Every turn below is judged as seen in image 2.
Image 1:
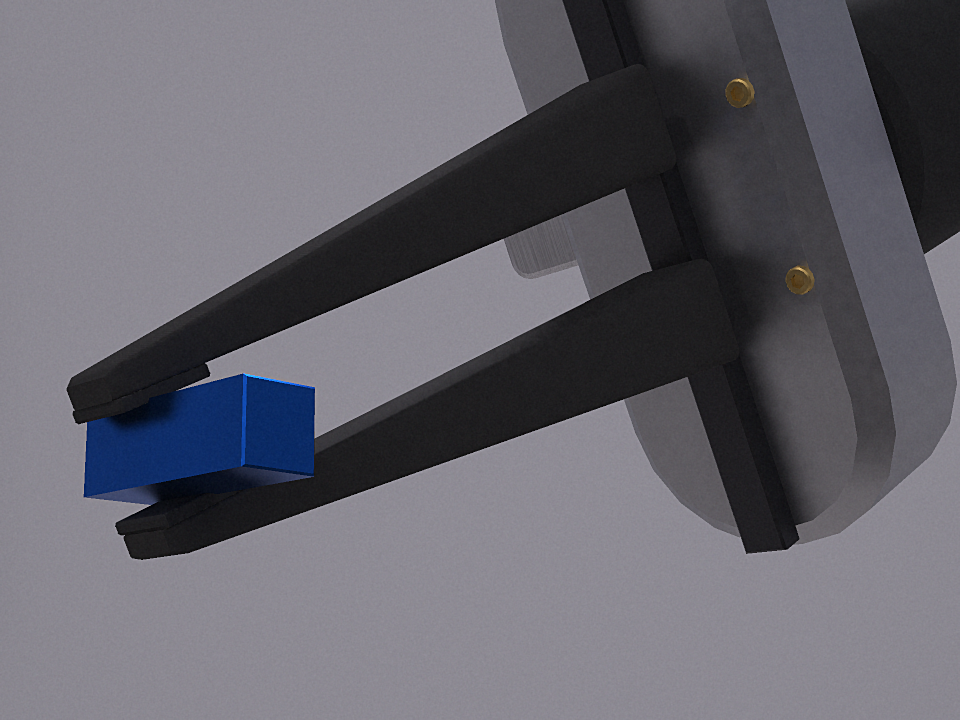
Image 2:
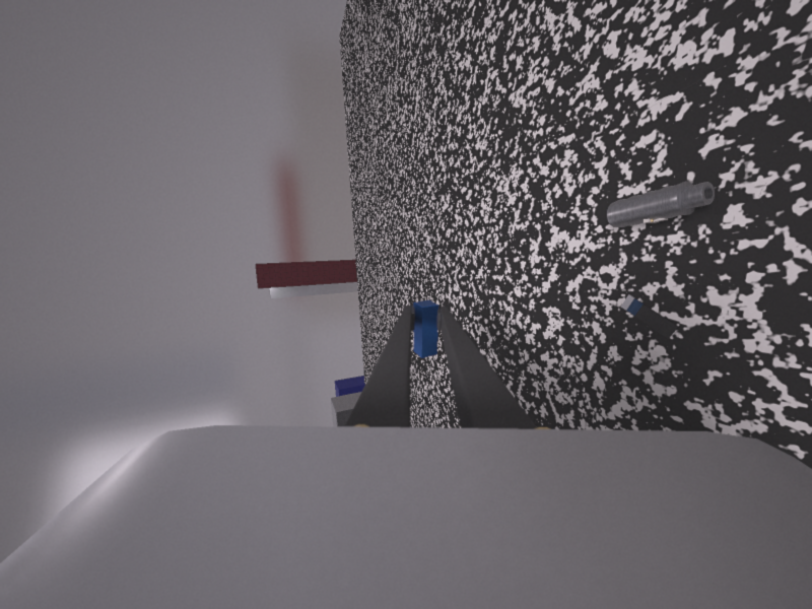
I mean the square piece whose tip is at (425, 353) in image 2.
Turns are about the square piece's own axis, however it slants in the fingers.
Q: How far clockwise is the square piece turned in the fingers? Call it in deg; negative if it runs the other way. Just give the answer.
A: -27
